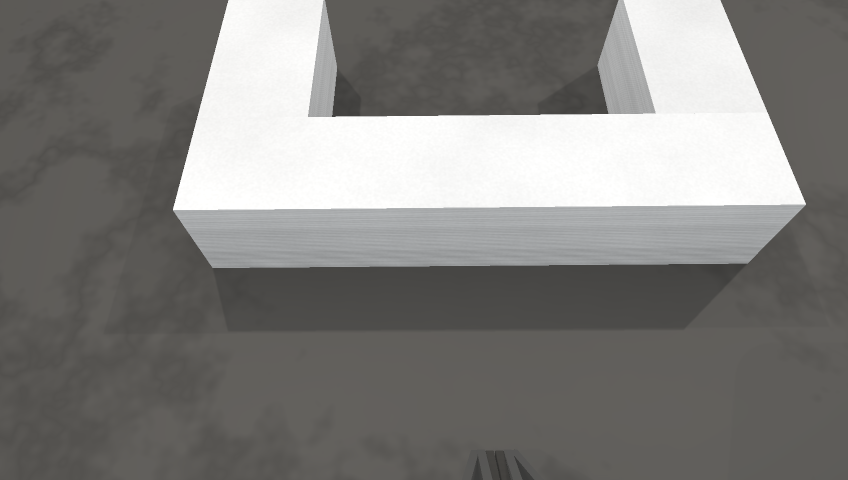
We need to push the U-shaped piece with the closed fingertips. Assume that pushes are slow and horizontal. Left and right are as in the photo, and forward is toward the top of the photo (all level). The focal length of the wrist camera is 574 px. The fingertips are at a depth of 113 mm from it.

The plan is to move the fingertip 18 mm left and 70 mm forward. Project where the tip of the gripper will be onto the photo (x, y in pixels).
(406, 184)

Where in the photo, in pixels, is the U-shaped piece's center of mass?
(477, 147)

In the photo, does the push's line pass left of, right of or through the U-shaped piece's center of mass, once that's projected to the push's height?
Left of it

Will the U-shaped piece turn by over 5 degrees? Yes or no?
Yes
